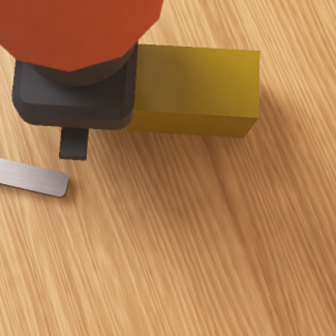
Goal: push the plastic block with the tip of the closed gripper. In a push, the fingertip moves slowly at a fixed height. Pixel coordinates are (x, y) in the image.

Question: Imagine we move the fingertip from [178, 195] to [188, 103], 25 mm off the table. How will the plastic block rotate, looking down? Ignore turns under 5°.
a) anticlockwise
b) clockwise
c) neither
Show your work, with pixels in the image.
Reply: In the image, it goes mostly up.
The center of mass is at [190, 92].
The push's line passes through the center of mass.
Pushing up, through the center of mass, slides it with almost no turn.
Answer: c
